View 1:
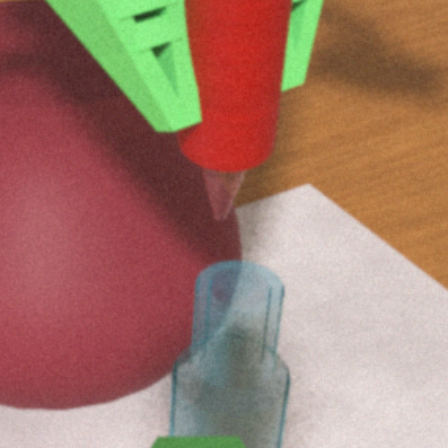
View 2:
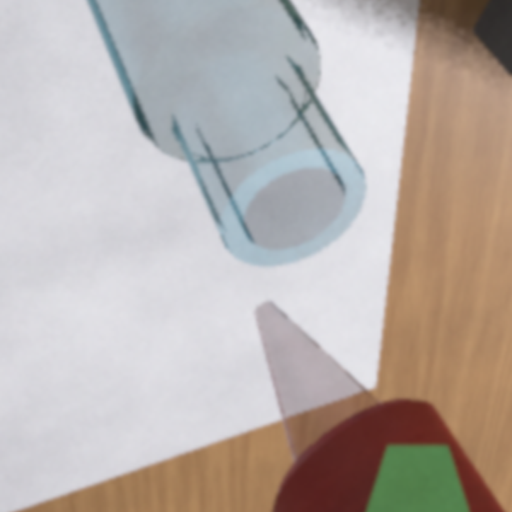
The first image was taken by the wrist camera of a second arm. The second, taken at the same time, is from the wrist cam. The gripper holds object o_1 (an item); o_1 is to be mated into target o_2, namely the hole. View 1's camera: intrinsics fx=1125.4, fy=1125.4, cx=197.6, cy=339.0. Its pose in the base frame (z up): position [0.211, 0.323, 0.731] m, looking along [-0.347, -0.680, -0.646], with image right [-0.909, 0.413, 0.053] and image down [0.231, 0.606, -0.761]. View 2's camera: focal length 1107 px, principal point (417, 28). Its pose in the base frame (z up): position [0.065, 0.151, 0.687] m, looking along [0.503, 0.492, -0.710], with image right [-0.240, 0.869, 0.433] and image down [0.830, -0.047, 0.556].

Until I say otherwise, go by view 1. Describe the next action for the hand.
Tilt the item's rear end 9° farther from the camera, pivoting on its leading end. Move the item 4 mm right and 5 mm closer to the camera. Then guide it straight in.
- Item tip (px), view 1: (220, 217)
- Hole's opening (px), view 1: (240, 287)
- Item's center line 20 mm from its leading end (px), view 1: (227, 121)
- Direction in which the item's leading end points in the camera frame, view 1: [-0.04, 0.65, 0.76]
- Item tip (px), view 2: (263, 308)
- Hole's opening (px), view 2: (295, 209)
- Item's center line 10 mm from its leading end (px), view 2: (318, 399)
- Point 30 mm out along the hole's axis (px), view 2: (432, 468)
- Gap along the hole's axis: 10 mm
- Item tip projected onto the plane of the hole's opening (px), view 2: (227, 229)
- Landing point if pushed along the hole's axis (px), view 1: (216, 266)
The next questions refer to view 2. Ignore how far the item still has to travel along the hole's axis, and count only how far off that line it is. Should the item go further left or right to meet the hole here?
right
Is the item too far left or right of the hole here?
left
